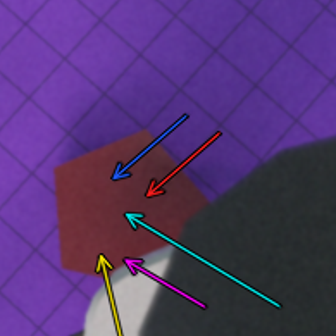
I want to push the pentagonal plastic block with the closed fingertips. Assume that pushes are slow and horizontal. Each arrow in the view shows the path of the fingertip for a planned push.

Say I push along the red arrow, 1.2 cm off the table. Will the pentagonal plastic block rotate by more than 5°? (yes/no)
no
